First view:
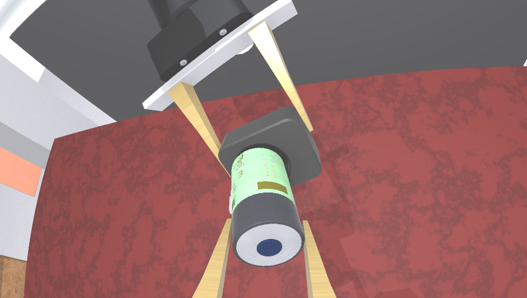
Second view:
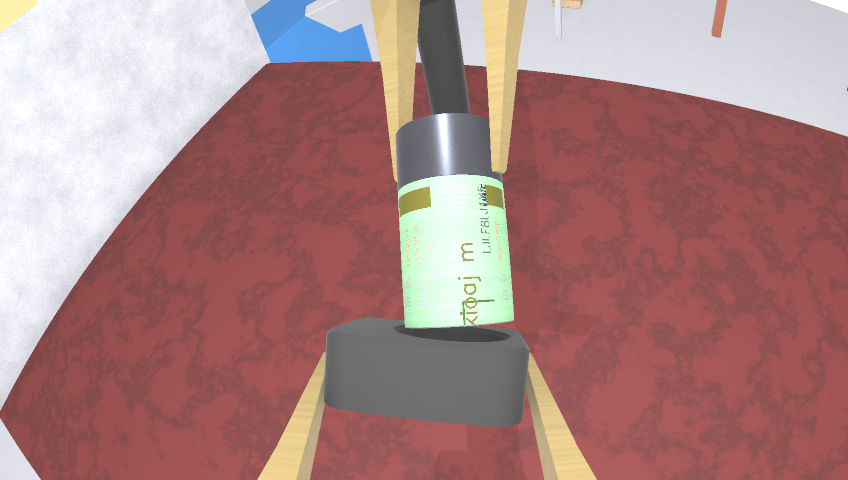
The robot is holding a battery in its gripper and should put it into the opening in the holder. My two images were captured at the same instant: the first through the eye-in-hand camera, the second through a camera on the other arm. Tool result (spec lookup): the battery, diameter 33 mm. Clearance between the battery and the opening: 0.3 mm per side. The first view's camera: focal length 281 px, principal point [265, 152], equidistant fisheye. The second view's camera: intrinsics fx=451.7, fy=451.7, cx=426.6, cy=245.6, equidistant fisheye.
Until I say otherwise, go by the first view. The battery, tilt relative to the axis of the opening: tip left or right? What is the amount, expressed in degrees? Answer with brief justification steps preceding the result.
Tip at [258, 170]
50 mm back along its center line: [266, 229]
If it were straight, that would be at [249, 229]
The difference has a component of 16.7 px right
At about 2.09 px/mm, that's 16.7 / 2.09 = 8.0 mm
Its back end leans asin(8.0 / 50) = 9° that way, so its tip points left
=> Left, 9°
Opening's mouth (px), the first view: [262, 168]
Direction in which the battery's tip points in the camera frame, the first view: [-0.10, -0.51, 0.85]
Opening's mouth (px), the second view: [451, 332]
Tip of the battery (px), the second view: [459, 324]
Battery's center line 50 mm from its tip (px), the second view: [448, 165]
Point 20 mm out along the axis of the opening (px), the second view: [456, 266]
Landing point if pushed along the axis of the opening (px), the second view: [459, 333]
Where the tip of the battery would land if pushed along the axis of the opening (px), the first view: [258, 168]
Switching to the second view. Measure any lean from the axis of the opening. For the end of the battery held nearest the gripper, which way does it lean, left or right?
left
